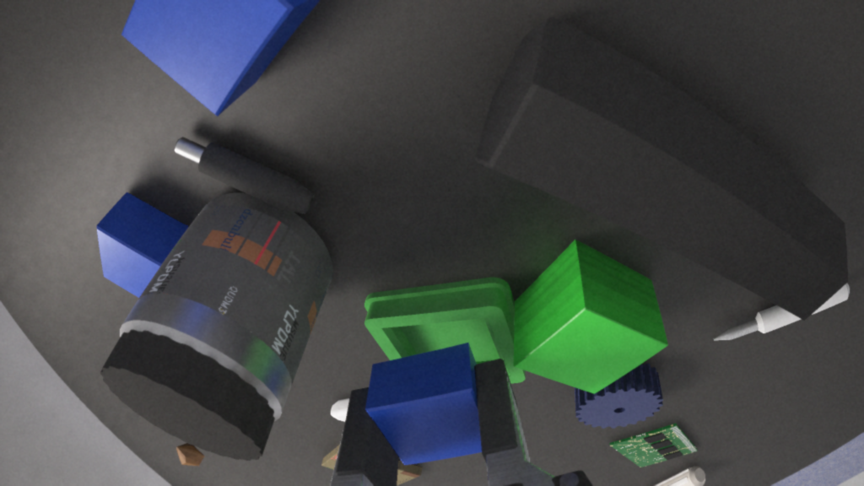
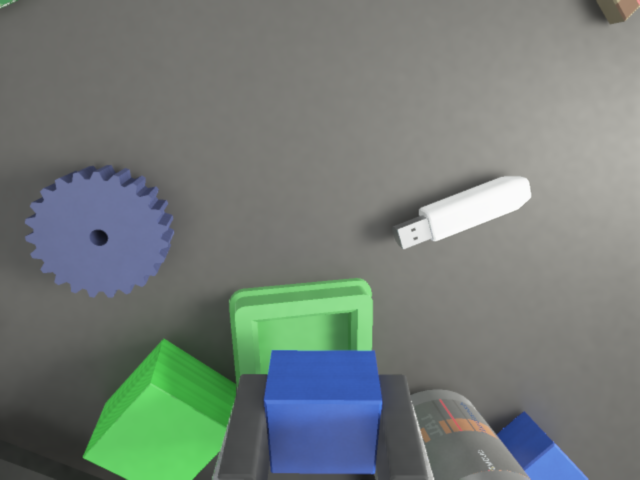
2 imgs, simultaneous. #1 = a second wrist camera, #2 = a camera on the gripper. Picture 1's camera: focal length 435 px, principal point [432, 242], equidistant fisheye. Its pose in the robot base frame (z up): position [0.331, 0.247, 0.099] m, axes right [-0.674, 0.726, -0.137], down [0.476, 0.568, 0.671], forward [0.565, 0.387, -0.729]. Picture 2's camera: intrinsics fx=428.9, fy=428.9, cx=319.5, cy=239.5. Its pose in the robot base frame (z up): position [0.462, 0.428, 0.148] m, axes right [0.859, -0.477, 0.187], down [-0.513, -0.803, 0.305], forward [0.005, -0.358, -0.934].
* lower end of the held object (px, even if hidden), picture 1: [434, 384]
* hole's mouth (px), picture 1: [449, 354]
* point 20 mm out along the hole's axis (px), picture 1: [442, 401]
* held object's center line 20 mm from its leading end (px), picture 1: [434, 429]
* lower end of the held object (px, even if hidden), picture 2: [323, 385]
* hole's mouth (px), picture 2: [307, 361]
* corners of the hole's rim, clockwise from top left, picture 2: [257, 324], [352, 314], [352, 393], [263, 406]
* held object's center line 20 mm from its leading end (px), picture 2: [322, 436]
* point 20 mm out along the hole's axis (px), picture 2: [317, 395]
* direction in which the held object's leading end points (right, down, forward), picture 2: [0.01, -0.48, 0.88]
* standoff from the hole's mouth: 13.7 mm
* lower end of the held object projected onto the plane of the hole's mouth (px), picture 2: [316, 362]
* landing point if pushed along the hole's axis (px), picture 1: [439, 353]
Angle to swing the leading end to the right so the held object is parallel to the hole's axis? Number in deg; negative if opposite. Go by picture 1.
6
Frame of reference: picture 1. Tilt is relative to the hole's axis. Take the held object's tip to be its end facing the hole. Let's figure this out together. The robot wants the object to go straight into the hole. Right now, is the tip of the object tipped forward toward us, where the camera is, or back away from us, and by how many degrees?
Back away from us, 14 degrees.
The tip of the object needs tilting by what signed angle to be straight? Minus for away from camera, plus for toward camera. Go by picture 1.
+14°
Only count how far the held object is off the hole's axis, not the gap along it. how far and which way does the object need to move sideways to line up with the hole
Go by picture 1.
3.5 mm right
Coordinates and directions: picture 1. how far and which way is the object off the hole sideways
3.5 mm left
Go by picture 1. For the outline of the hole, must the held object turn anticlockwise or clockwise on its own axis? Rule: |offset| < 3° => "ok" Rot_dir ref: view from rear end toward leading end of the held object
ok
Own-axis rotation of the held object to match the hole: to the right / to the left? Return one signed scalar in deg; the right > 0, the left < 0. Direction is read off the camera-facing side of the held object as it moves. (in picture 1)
0
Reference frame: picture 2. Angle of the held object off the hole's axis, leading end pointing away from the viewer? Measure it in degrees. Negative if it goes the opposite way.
-8
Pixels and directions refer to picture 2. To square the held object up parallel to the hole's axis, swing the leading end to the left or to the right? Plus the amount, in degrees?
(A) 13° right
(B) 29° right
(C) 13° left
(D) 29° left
C
